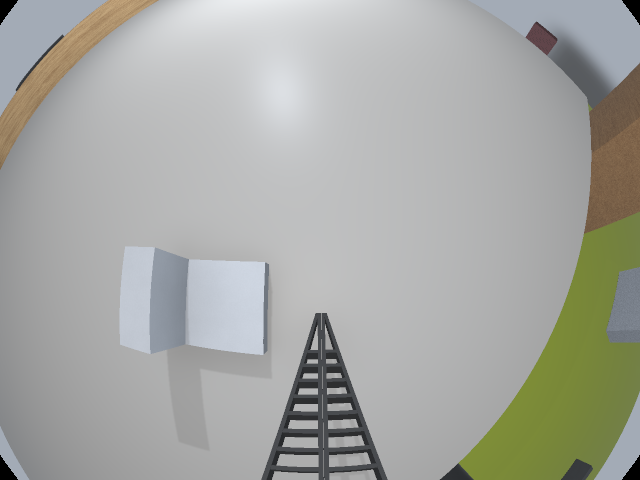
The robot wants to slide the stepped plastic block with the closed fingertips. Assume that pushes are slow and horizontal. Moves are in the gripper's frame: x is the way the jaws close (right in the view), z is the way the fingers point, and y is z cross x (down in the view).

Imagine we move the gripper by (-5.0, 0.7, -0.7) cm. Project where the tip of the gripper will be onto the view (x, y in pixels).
(241, 330)

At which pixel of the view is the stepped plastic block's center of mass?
(181, 302)

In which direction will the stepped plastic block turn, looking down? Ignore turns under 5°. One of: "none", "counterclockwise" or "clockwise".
clockwise

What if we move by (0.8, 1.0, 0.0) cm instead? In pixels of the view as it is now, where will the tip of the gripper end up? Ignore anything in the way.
(334, 325)

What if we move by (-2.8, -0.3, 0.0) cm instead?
(275, 312)

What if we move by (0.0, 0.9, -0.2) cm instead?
(320, 327)
